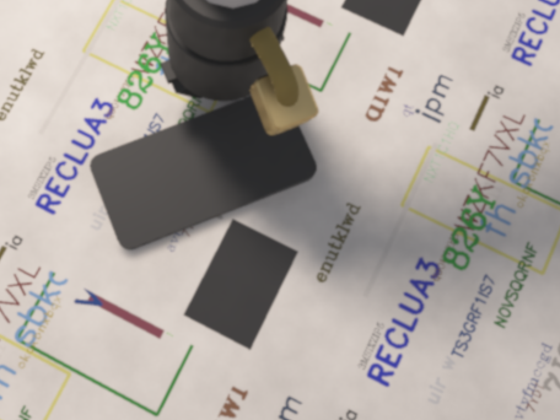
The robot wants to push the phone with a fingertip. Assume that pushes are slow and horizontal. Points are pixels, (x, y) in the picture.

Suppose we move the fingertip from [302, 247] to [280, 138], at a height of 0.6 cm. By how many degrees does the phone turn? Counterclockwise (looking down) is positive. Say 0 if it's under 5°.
27
